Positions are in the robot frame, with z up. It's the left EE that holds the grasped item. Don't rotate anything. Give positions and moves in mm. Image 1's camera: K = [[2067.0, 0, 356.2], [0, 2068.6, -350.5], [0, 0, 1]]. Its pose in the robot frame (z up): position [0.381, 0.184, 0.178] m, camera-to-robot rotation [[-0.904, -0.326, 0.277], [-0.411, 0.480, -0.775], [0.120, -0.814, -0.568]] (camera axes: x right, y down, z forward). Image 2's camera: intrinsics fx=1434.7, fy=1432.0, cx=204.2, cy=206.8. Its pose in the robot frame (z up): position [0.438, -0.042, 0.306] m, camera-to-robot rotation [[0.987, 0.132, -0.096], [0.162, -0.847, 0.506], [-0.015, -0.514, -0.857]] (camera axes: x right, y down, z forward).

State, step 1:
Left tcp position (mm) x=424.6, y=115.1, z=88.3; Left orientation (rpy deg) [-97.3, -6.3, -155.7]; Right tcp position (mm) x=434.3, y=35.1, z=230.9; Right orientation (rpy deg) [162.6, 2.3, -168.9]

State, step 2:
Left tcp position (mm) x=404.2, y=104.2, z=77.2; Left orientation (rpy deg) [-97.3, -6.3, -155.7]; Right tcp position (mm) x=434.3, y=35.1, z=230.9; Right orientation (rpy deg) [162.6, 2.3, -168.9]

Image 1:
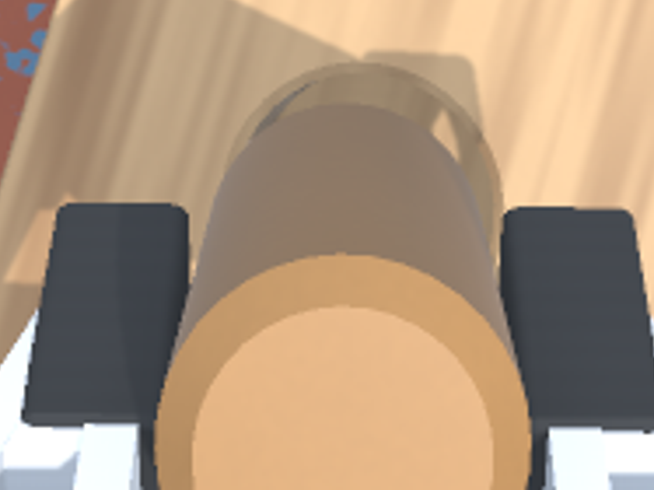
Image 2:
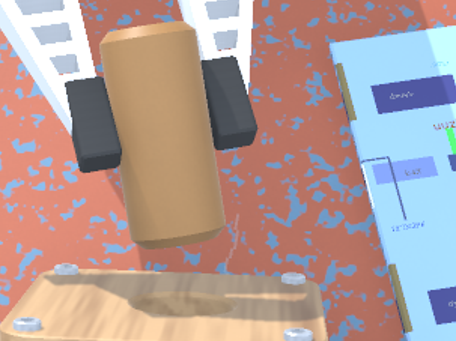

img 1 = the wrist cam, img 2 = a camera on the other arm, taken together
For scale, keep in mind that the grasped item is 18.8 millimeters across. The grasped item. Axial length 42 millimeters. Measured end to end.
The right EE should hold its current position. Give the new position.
x=434.3, y=35.1, z=230.9
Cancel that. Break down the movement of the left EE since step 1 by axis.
x=-20.4, y=-10.9, z=-11.1
